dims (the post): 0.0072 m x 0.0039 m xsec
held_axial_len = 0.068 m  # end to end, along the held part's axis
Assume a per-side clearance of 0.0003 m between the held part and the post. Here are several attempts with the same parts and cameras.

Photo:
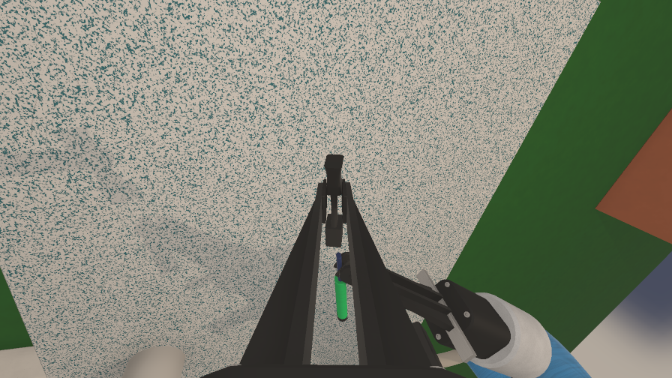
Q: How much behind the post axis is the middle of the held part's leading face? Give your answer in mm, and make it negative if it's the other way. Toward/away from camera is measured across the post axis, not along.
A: -3.2
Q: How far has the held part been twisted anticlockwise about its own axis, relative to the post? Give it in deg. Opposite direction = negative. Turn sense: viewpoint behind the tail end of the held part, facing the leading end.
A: -15
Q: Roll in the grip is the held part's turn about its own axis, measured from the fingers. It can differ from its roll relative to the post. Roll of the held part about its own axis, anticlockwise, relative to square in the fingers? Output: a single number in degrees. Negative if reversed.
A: -6
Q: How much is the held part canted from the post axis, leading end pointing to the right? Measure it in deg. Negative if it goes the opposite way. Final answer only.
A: -2
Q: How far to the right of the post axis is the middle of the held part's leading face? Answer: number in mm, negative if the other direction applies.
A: -2.6
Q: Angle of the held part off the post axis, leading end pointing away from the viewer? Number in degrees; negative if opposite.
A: 9

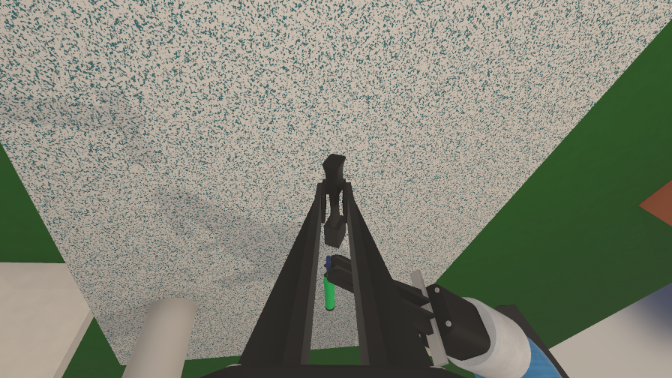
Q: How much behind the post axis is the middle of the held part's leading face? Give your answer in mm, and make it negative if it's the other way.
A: -3.2
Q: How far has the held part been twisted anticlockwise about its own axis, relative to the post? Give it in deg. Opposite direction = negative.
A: -22
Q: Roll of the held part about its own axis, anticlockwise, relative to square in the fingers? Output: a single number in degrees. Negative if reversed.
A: -22
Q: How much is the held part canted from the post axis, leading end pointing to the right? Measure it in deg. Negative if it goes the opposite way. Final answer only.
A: 0
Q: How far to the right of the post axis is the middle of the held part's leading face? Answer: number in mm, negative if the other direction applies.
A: 5.5
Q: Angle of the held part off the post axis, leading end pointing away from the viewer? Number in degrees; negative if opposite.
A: 0

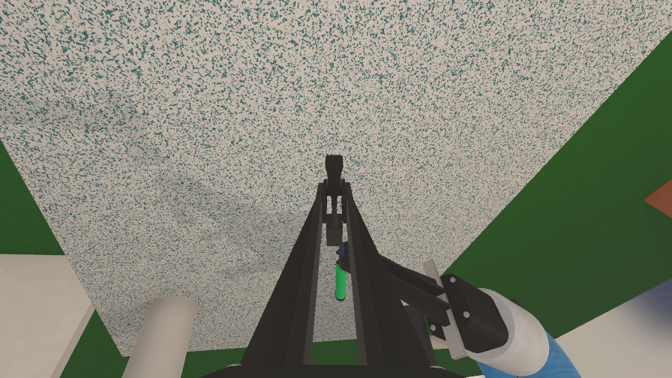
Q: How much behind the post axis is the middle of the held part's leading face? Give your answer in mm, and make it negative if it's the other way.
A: -0.4
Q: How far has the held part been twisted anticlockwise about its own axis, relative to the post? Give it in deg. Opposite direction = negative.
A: 0
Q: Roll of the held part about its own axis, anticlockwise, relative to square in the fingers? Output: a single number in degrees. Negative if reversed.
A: 0
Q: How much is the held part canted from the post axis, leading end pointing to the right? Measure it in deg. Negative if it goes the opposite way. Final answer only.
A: 0
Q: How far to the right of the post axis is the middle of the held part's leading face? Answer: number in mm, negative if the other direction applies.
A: -5.5
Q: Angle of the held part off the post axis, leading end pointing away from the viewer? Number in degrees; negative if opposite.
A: 0

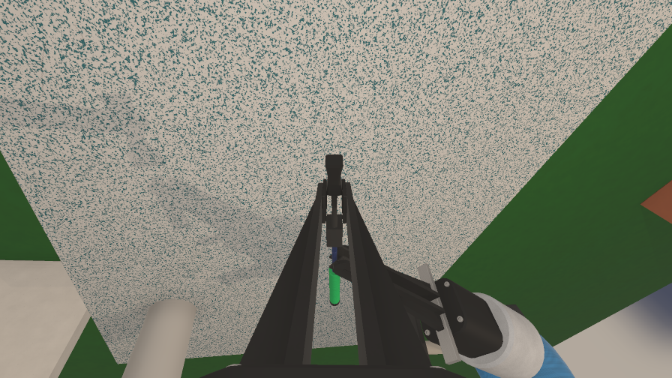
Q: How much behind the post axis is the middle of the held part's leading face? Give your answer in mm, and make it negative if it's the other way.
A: 0.0
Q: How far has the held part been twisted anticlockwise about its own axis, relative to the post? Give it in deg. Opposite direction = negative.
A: 0
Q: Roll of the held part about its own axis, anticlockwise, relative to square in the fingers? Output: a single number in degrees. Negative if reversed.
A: 0
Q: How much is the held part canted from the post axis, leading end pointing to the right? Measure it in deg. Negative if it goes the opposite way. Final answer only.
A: 0
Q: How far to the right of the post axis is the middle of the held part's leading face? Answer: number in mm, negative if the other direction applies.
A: 0.0
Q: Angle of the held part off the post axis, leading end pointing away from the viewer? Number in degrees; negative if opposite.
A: 0

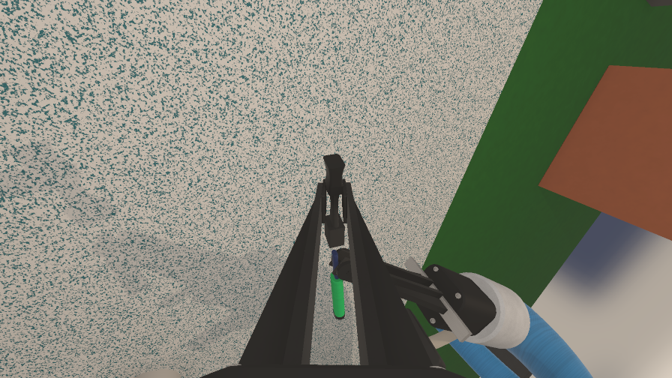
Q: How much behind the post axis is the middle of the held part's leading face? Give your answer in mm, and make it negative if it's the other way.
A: 1.9
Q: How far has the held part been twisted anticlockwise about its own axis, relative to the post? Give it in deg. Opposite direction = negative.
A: -1
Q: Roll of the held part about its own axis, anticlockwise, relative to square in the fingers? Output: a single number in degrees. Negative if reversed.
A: 16
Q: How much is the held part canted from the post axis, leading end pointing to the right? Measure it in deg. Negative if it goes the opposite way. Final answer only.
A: -3
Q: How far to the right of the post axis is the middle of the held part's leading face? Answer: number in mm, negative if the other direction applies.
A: 0.4
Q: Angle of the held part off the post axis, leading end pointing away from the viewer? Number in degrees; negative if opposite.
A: 8

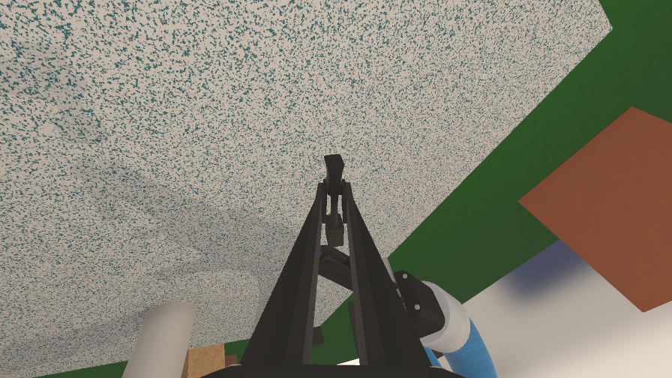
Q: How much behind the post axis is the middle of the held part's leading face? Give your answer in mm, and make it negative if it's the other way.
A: 3.4
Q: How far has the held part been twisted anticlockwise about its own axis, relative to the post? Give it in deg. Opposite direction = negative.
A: 1
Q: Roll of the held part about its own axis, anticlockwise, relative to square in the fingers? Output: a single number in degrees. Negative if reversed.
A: 11
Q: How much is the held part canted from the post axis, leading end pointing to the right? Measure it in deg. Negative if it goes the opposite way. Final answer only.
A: 12
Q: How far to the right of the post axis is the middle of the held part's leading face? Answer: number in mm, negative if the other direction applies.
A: 8.8

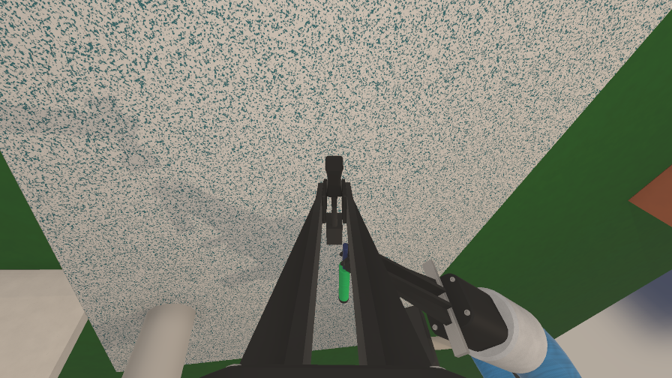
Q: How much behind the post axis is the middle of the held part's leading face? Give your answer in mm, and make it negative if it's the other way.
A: -1.7
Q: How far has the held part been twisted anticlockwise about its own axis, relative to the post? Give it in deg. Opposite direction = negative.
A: -2
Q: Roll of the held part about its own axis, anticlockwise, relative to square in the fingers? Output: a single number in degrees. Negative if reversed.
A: 0
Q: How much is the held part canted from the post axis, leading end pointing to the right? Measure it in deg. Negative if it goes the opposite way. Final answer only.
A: 0
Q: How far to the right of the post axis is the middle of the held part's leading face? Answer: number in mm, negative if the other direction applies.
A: -8.6
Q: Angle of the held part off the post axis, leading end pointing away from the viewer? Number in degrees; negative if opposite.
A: 4

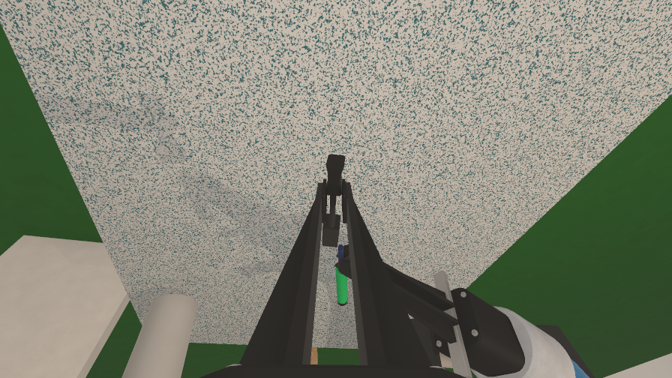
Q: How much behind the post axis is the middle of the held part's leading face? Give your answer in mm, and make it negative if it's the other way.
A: 1.3
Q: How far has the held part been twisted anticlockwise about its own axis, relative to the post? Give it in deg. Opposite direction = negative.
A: 1
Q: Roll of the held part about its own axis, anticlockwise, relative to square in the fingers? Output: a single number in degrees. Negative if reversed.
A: -6
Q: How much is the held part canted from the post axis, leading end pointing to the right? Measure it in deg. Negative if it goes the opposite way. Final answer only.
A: -5
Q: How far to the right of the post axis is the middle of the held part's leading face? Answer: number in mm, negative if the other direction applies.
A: -6.9
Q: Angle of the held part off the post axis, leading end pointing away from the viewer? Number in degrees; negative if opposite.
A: 1
